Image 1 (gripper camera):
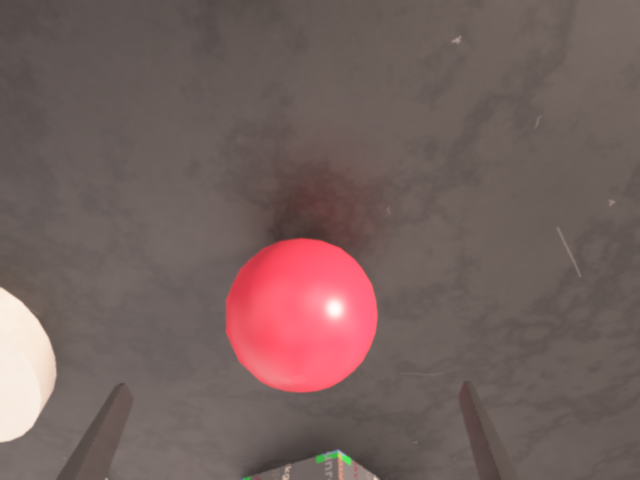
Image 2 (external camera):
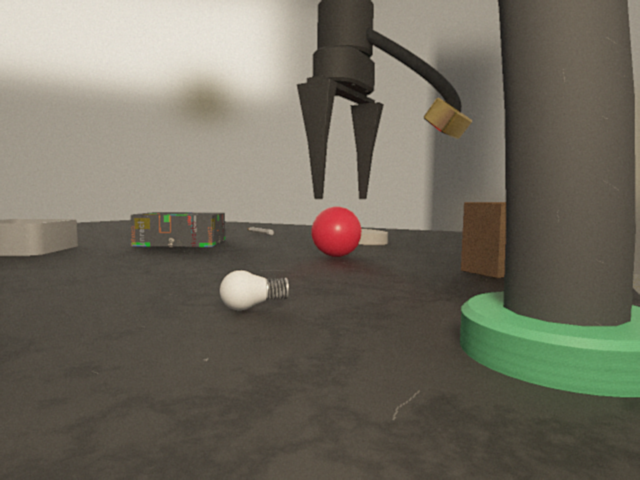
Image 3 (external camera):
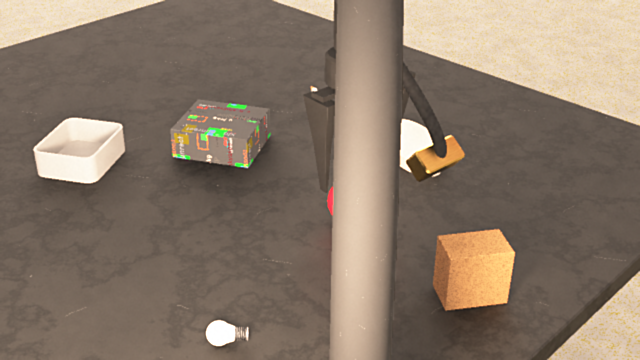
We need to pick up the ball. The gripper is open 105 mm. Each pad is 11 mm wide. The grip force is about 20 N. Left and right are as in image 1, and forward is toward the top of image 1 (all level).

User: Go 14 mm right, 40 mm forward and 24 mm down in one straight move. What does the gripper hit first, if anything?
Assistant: Nothing
